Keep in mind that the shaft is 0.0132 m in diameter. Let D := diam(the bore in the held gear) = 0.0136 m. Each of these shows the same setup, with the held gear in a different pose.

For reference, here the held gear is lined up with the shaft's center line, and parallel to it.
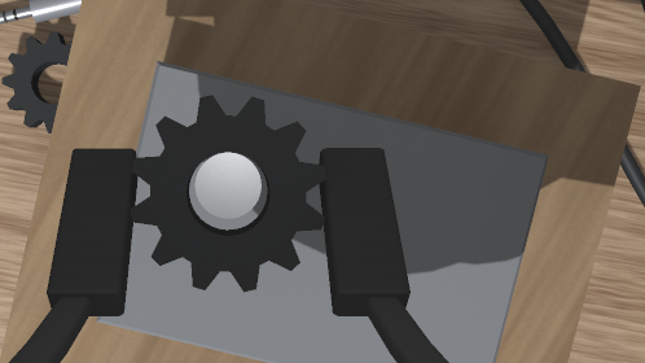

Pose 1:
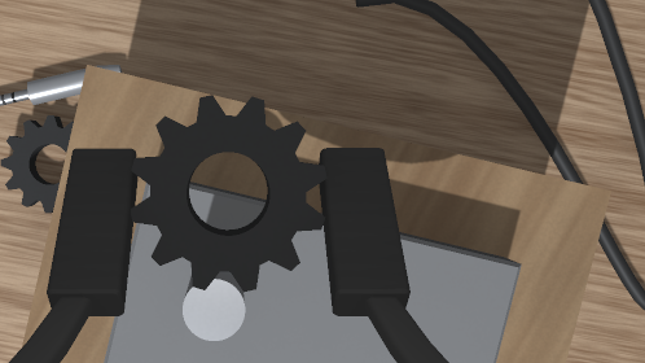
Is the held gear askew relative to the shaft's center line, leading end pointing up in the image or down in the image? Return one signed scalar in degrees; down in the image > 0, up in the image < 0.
0

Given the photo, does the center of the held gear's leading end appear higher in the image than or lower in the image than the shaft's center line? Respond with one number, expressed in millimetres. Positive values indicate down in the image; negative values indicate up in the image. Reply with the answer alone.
-26.4

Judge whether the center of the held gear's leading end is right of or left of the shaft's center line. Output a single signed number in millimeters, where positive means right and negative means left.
3.0
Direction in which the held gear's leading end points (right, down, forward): [0.01, -0.05, 1.00]

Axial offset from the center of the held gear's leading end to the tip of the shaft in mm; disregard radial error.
Can't tell exactly when looking along the axis: probably 13 to 31 mm. A side view would settle it.

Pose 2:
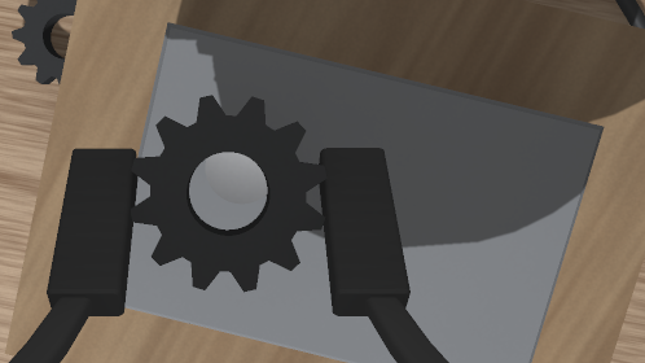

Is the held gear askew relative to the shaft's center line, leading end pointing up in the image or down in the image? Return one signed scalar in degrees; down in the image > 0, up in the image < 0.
5

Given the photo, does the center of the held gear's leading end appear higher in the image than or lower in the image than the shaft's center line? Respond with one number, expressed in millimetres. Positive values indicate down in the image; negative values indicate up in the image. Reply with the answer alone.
3.6

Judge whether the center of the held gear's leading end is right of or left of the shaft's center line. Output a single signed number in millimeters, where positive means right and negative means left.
-2.2
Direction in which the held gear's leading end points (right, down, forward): [0.01, -0.05, 1.00]

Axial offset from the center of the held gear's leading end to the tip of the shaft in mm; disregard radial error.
Can't tell exactly when looking along the axis: probably 0 to 8 mm. A side view would settle it.

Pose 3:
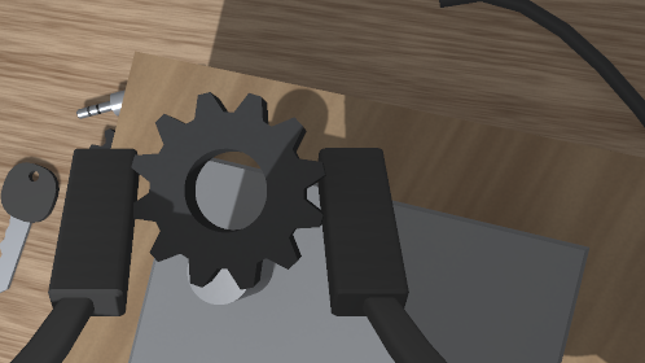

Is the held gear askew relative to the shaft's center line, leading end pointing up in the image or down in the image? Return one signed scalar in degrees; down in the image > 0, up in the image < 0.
-3

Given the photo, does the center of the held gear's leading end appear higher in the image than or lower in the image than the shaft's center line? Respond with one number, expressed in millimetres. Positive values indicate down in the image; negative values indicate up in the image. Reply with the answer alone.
-15.0

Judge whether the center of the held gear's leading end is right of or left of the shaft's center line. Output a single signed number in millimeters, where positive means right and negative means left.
7.6
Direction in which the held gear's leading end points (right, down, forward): [0.16, 0.01, 0.99]

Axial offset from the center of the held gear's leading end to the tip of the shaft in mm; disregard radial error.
Can't tell exactly when looking along the axis: probably 8 to 25 mm. A side view would settle it.

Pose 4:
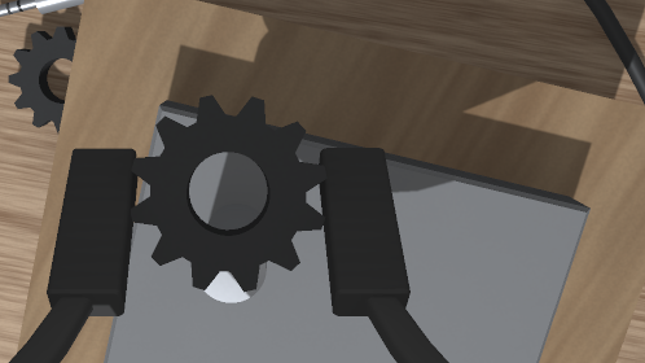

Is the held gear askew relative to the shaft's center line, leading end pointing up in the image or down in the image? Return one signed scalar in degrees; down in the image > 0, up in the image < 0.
8

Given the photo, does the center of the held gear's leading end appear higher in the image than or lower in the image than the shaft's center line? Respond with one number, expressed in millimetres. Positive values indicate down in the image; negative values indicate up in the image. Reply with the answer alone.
-15.3

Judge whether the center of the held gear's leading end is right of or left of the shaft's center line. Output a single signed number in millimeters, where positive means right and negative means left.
-0.2
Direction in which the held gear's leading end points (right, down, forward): [0.01, -0.05, 1.00]
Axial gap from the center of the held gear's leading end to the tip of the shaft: 4.2 mm

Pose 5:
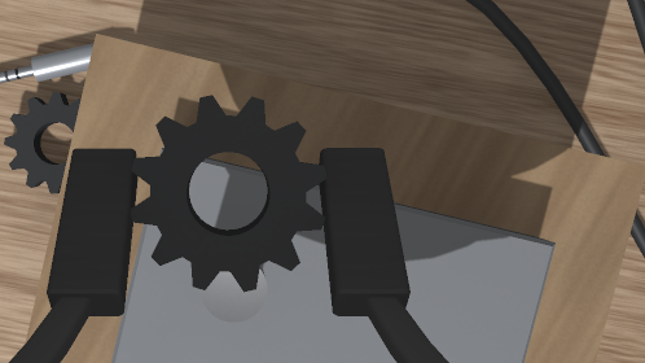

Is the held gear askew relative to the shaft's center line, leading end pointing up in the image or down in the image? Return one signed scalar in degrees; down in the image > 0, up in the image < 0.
0

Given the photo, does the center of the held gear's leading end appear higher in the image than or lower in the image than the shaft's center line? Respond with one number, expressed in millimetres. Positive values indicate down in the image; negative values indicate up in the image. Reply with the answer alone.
-20.4

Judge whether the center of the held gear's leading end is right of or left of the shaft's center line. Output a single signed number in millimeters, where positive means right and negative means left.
-1.1
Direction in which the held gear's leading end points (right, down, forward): [0.01, -0.05, 1.00]

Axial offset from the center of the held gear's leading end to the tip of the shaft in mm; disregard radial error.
Can't tell exactly when looking along the axis: probably 4 to 21 mm. A side view would settle it.

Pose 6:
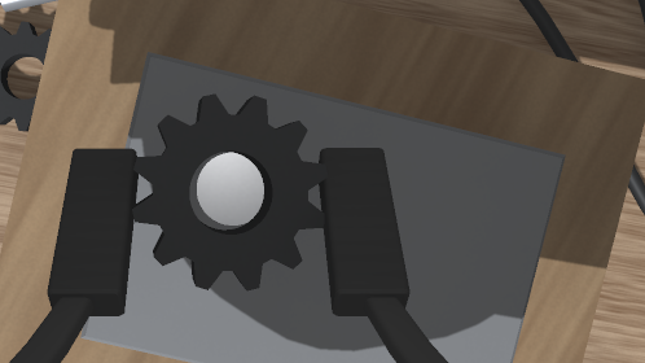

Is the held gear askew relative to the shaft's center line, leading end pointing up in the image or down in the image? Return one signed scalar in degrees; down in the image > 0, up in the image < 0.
1

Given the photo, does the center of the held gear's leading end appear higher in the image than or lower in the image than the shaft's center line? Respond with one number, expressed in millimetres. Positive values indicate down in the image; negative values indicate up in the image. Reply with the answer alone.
0.1

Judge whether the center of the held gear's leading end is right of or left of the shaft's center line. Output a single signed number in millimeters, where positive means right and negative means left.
-1.6
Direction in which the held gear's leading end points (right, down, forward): [-0.10, -0.03, 0.99]

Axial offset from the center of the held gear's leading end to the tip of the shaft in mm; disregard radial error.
Can't tell exactly when looking along the axis: probably 0 to 8 mm. A side view would settle it.
